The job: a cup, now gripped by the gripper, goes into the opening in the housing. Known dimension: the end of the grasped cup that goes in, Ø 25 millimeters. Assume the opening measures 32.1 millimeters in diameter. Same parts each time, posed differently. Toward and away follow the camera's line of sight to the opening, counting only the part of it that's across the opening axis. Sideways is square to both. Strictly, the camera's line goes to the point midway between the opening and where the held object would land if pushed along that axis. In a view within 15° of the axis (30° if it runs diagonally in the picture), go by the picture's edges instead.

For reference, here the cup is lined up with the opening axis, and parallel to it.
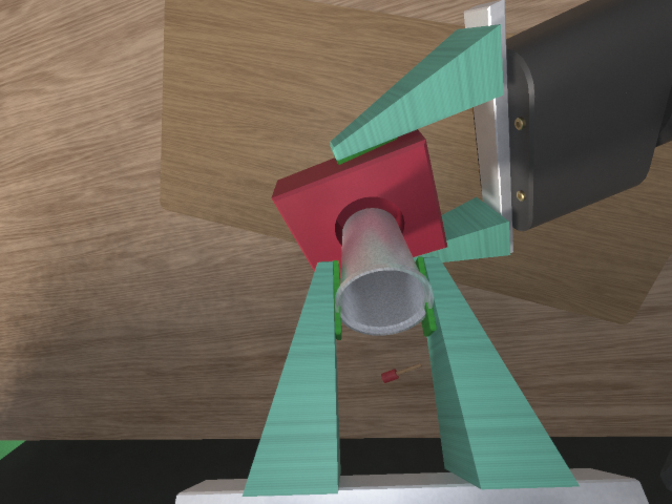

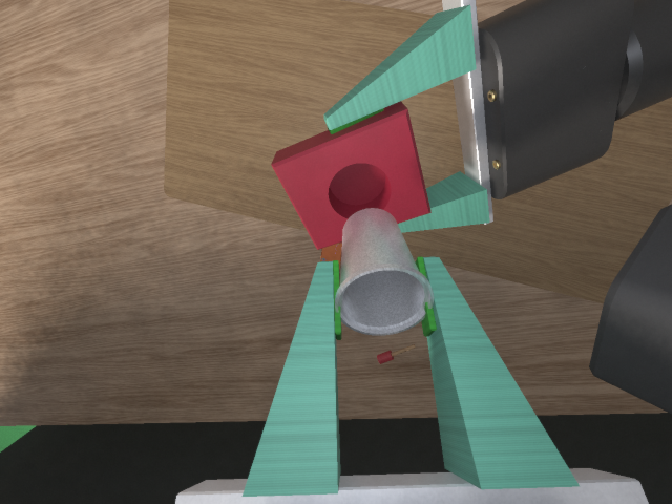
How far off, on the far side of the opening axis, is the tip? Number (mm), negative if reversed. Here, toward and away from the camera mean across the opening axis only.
6.5

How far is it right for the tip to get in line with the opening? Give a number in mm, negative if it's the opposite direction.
-1.7

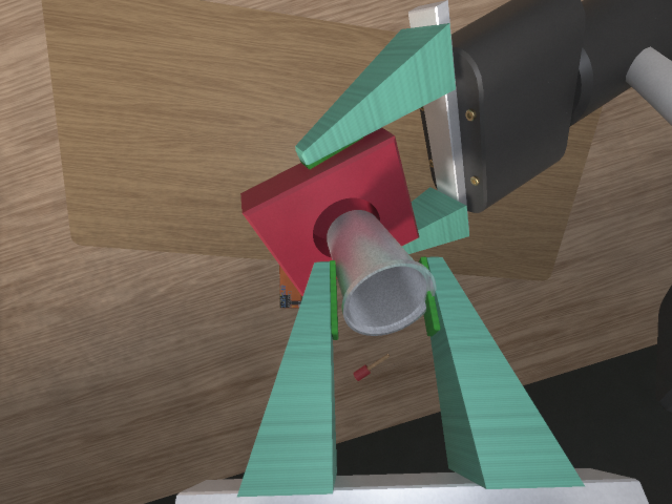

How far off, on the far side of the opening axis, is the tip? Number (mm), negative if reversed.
2.3

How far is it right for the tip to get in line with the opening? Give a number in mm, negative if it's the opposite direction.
-1.5

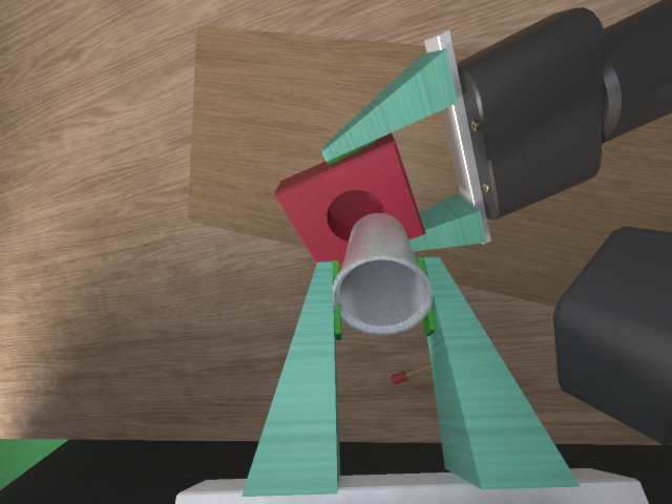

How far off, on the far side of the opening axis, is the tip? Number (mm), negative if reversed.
-3.4

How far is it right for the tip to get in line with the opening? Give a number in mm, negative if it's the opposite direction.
-9.9

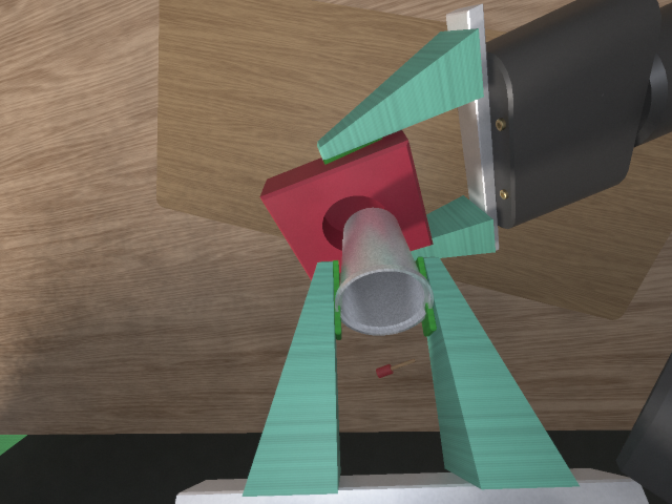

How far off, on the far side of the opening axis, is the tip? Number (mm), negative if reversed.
-0.4

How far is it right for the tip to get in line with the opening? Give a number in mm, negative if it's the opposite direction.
-6.4

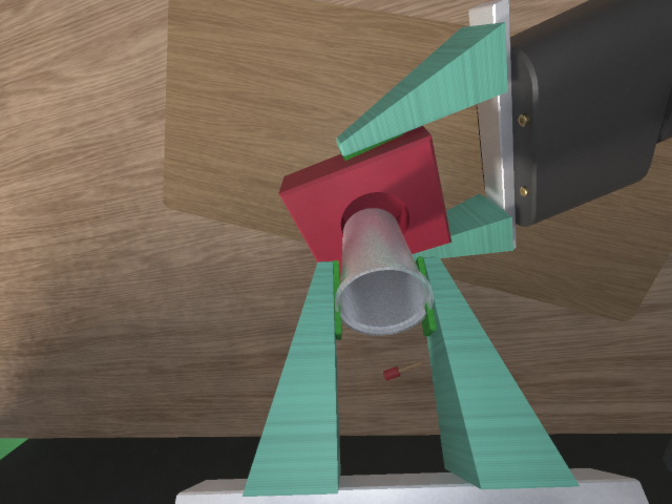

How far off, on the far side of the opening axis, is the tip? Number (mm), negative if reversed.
0.1

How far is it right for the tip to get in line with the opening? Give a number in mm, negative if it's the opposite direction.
2.6

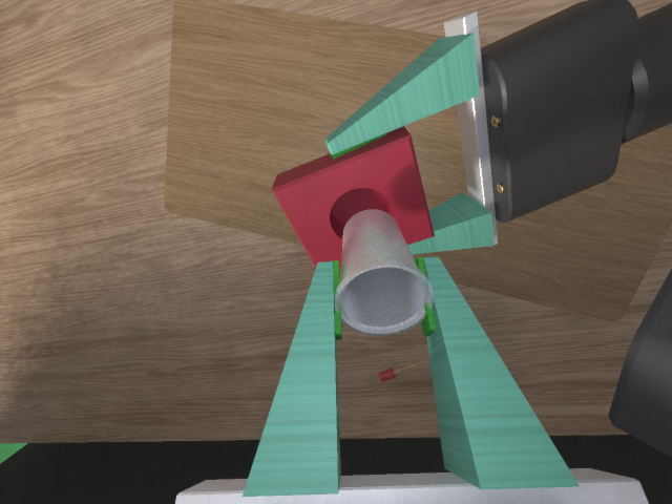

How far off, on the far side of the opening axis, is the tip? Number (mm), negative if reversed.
-0.4

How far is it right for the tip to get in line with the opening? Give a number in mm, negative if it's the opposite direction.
-2.8

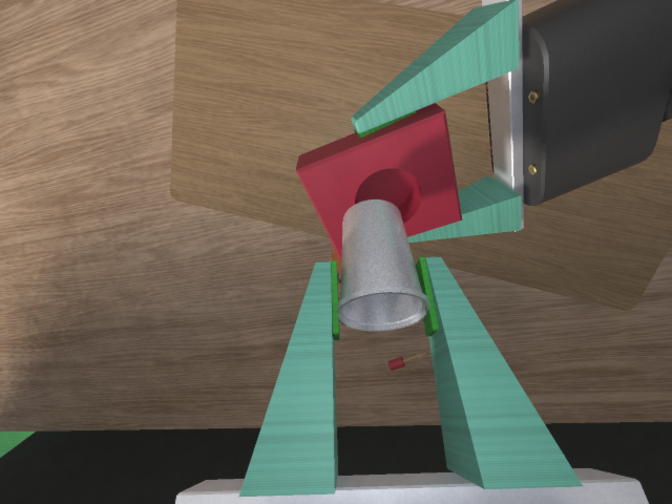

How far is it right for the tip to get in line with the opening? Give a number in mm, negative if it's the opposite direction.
9.5
